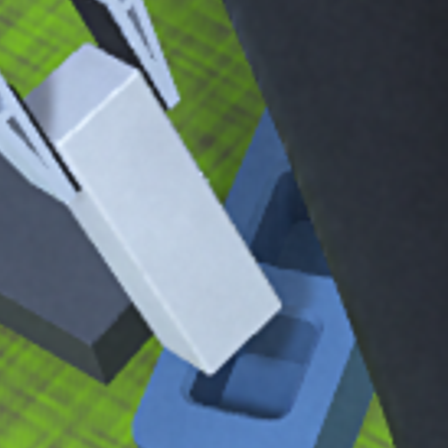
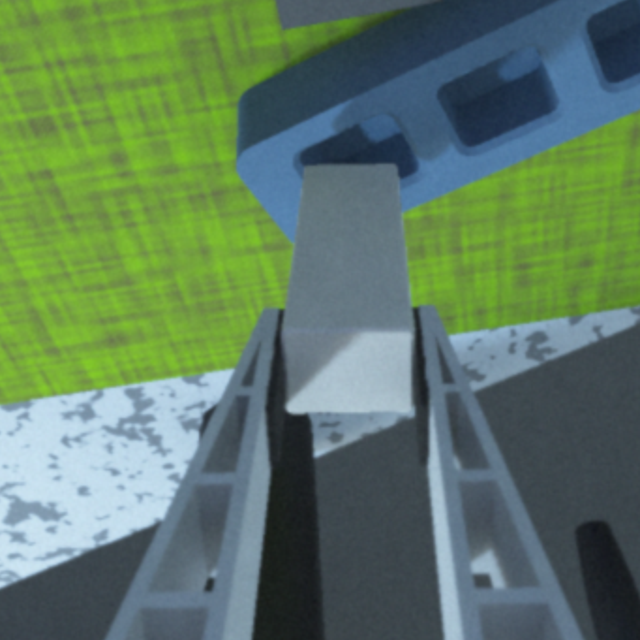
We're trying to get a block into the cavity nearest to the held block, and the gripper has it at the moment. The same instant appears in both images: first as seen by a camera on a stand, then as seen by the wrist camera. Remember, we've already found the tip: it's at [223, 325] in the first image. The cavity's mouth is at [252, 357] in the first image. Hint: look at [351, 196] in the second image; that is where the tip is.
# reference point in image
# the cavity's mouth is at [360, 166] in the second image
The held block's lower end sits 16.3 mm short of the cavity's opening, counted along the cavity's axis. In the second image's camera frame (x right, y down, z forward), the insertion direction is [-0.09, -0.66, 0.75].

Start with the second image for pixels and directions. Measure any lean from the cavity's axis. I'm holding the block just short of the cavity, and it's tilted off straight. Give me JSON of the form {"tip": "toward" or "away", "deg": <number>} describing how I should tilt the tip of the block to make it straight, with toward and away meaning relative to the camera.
{"tip": "toward", "deg": 16.0}
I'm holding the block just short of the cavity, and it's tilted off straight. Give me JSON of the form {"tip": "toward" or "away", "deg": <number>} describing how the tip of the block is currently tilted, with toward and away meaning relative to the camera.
{"tip": "away", "deg": 16.0}
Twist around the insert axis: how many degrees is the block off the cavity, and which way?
26.5°, clockwise
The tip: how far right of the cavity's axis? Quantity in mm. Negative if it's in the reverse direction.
-4
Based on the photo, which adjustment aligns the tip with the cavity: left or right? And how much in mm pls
4 mm right
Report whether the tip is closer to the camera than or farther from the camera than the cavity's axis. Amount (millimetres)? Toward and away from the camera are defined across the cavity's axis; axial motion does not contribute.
3 mm closer
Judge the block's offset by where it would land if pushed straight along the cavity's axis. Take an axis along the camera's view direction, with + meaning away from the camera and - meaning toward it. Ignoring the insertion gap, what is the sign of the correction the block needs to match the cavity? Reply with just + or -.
+
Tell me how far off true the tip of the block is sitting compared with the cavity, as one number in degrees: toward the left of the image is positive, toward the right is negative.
-3.2°
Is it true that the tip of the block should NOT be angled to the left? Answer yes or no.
no
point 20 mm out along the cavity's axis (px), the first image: [239, 312]
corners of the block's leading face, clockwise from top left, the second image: [306, 166], [394, 165], [394, 226], [309, 227]
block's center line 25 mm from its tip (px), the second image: [350, 238]
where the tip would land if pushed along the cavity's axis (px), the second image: [346, 160]
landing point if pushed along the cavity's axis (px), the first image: [233, 362]
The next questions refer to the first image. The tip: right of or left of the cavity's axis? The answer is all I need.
left
